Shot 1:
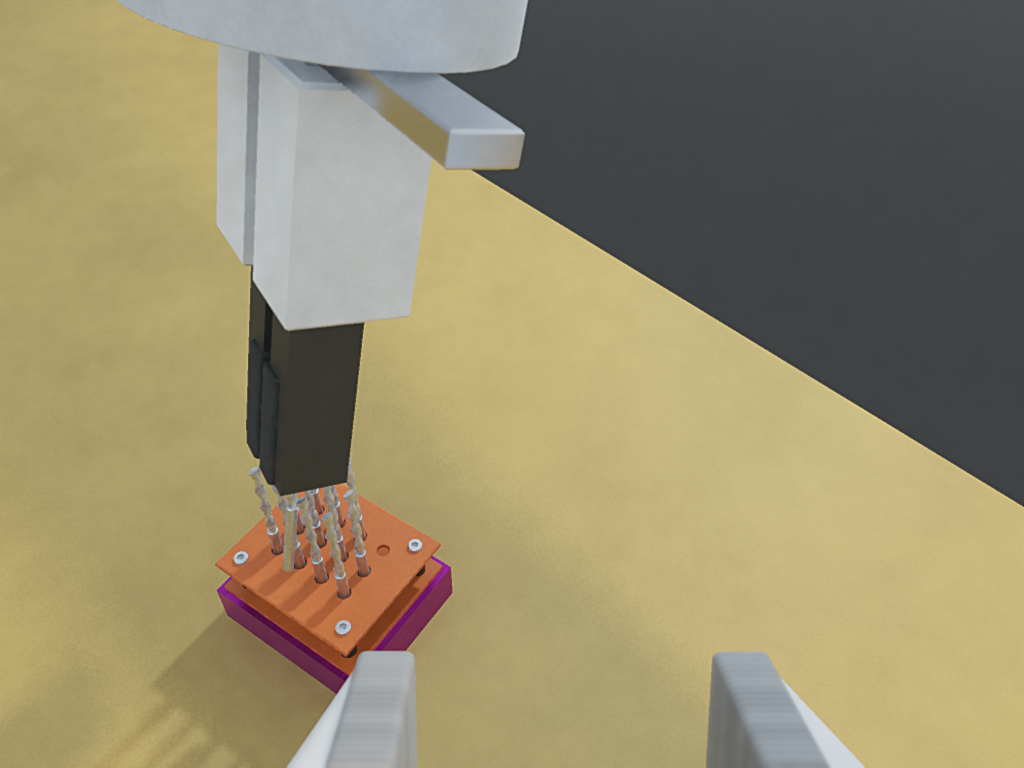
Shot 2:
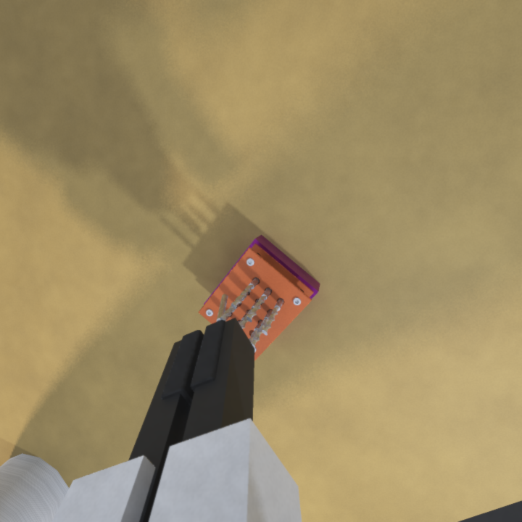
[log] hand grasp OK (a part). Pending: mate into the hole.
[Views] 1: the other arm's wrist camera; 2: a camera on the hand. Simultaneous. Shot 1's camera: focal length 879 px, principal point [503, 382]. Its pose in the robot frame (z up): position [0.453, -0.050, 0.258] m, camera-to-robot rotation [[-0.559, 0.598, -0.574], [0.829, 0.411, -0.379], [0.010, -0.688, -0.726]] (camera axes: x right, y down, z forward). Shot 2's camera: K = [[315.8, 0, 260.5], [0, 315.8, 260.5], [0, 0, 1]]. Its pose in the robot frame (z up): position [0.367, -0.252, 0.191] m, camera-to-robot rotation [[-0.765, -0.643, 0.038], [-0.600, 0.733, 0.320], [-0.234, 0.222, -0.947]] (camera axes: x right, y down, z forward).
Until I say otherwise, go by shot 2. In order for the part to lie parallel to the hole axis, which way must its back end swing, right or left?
Left
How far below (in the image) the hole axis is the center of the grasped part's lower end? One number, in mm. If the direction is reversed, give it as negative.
-25.3
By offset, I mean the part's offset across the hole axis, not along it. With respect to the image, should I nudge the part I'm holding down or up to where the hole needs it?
down
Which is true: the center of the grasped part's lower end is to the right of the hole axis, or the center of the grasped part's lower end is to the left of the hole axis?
Left
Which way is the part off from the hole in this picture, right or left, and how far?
Left, 11.6 mm
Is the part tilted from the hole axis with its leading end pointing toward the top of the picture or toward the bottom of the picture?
Up
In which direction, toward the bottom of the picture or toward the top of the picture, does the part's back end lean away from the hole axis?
Down
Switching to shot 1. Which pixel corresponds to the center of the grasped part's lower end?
[288, 568]
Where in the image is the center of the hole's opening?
[382, 550]
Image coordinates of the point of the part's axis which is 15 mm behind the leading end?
[290, 528]
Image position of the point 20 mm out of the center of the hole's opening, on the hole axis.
[376, 511]
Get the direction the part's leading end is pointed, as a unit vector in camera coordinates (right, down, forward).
[-0.18, 0.83, 0.53]
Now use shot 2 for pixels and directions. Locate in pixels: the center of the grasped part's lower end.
[224, 296]
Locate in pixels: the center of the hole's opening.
[252, 333]
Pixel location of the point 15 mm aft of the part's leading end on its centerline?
[221, 312]
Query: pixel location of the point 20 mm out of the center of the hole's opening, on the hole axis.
[241, 350]
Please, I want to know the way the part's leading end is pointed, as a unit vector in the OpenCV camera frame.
[0.00, -0.41, 0.91]
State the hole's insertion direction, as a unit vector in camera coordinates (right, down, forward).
[0.23, -0.22, 0.95]
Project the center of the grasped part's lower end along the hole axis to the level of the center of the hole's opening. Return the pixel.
[231, 289]
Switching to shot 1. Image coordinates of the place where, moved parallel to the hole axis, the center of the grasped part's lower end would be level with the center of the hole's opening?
[294, 588]
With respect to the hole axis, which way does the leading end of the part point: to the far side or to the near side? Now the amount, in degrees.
Near side, 10 deg
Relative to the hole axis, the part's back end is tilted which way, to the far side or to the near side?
Far side
